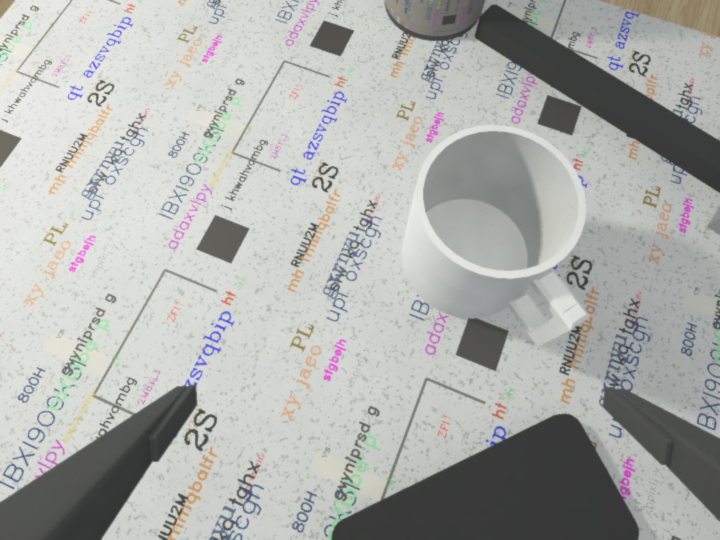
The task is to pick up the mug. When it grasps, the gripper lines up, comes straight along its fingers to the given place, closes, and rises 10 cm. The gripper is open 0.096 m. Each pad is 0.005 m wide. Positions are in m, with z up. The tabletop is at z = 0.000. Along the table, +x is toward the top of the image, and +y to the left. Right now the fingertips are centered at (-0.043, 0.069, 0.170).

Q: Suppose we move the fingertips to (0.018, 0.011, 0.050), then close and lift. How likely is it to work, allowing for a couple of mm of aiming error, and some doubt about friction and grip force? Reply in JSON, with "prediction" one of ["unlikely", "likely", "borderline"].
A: {"prediction": "likely"}

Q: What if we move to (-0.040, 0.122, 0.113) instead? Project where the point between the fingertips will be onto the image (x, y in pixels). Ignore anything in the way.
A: (233, 400)

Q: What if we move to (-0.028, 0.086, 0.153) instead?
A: (332, 345)

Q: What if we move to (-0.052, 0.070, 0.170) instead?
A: (395, 436)

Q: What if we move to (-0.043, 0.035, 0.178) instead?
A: (557, 392)

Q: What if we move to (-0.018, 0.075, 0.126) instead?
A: (368, 330)

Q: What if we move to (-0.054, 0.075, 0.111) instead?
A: (369, 441)

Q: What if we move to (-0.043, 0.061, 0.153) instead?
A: (425, 400)

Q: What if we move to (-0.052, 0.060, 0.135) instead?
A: (421, 434)
